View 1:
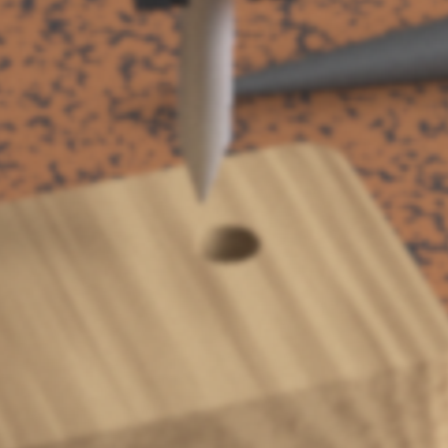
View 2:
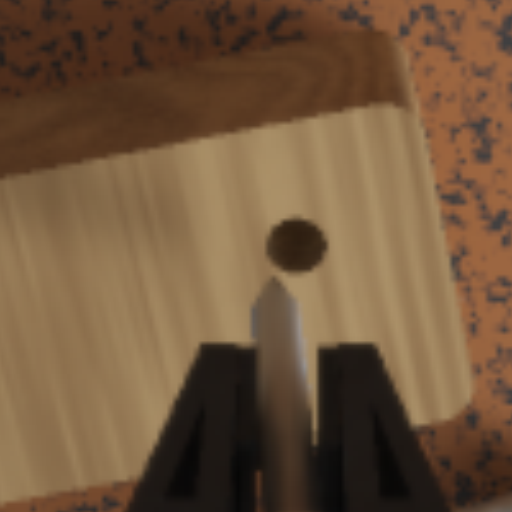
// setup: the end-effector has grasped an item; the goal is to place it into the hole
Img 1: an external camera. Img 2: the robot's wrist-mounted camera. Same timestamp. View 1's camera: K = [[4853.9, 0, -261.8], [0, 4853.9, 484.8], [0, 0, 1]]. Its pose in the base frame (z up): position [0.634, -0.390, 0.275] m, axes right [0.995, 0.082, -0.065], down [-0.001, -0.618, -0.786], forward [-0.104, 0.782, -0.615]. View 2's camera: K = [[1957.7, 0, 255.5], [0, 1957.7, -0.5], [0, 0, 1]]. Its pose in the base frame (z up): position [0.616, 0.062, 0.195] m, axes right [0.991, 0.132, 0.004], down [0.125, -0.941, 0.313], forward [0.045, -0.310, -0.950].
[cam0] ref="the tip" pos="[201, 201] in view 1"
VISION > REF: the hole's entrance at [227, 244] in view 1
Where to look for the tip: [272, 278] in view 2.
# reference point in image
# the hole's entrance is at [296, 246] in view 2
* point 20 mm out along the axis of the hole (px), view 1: [226, 62]
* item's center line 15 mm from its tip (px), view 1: [204, 64]
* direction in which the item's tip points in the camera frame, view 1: [0.04, 0.78, 0.63]
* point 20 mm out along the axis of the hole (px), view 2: [301, 340]
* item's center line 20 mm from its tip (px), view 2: [281, 381]
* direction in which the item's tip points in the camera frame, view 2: [-0.03, -0.33, 0.94]
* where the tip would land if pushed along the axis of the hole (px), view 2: [272, 253]
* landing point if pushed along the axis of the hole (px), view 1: [201, 251]
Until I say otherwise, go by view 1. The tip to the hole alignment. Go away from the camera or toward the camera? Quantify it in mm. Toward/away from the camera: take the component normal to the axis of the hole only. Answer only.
1.1 mm away
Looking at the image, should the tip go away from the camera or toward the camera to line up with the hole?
away
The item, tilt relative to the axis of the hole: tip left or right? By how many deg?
2° left
